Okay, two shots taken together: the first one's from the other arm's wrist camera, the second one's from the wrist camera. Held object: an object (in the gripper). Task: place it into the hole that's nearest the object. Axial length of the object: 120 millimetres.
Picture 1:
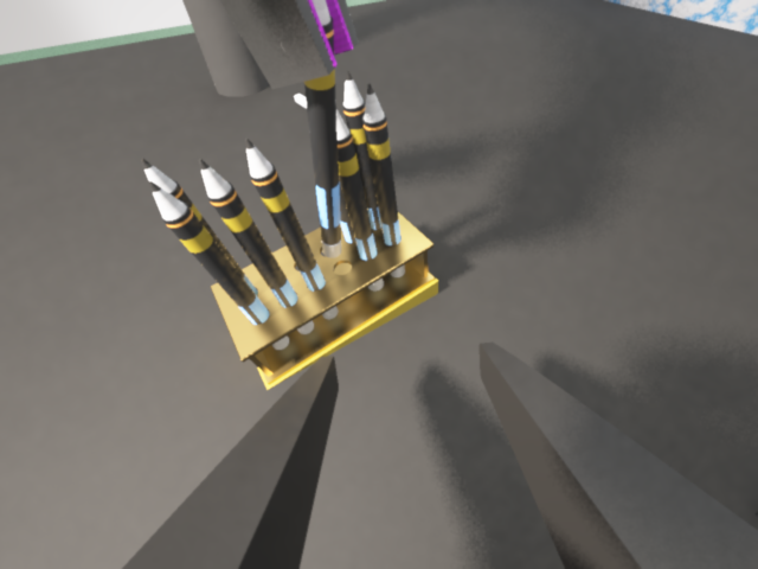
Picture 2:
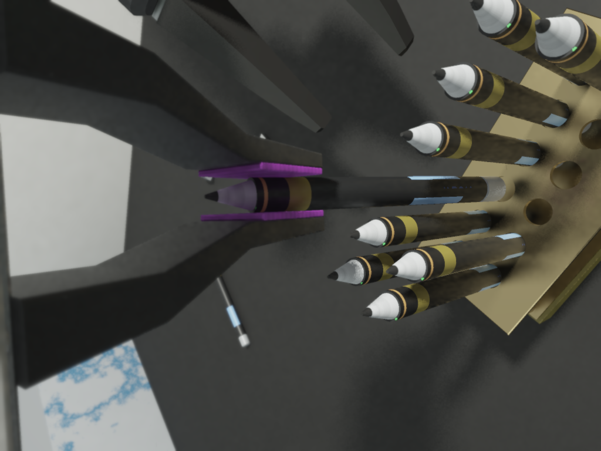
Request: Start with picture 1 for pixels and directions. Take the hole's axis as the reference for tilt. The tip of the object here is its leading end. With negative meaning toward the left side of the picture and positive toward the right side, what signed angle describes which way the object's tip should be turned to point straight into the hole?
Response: +10°

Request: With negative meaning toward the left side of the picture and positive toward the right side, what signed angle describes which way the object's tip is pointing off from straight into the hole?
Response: -10°

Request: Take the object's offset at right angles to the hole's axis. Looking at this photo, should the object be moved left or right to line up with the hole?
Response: It should be moved right.

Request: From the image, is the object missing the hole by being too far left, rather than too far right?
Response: Yes

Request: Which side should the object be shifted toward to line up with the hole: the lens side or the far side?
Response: the lens side

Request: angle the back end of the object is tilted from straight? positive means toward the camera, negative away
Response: +8°

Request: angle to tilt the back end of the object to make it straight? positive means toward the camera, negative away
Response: -8°
